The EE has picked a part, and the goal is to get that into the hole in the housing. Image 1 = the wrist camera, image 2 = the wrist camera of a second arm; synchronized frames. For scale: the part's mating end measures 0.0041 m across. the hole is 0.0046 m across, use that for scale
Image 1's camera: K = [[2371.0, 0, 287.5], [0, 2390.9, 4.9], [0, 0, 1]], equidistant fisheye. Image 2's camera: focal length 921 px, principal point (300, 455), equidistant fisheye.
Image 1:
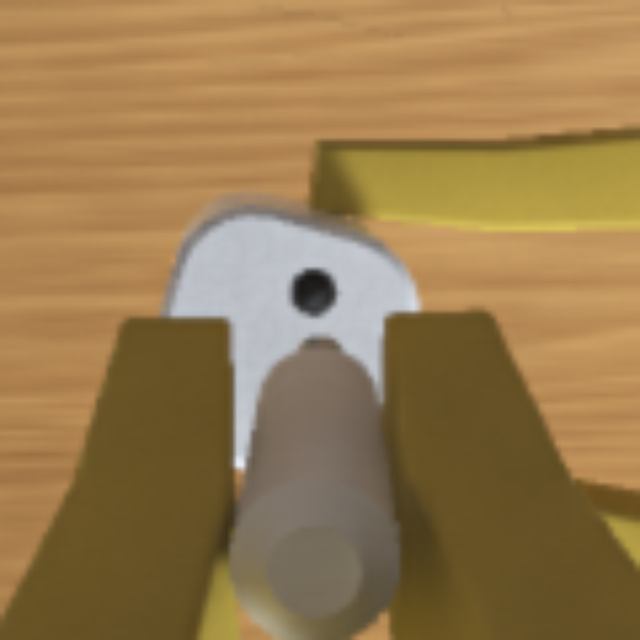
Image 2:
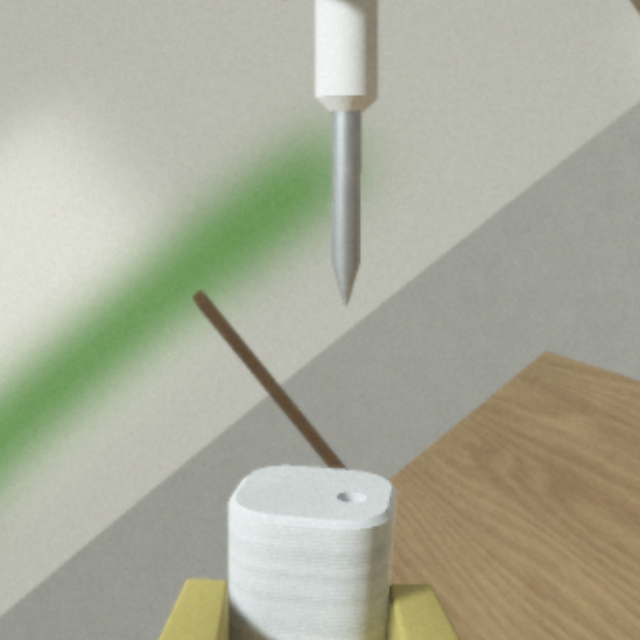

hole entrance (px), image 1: (313, 292)
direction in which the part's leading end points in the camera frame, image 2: [0.00, 0.96, 0.27]
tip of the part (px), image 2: (345, 305)
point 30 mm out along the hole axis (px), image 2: (361, 300)
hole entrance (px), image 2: (351, 497)
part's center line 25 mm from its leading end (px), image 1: (318, 397)
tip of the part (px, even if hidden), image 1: (320, 349)

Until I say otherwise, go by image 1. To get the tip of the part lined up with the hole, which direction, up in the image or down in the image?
up

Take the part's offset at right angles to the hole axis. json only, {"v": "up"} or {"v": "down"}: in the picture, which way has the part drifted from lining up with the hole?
{"v": "down"}
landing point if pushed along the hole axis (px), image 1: (307, 315)
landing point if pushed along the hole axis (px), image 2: (337, 496)
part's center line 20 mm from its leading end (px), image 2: (346, 165)
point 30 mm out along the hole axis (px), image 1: (327, 324)

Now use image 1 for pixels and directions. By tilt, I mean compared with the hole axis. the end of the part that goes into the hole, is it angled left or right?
right

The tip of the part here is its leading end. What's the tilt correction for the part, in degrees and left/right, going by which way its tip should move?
3° left
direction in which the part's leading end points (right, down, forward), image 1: [0.02, 0.01, 1.00]

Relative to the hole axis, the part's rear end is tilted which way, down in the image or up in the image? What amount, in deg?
1° down
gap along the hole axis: 29.2 mm

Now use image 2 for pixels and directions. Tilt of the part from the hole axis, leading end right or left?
right
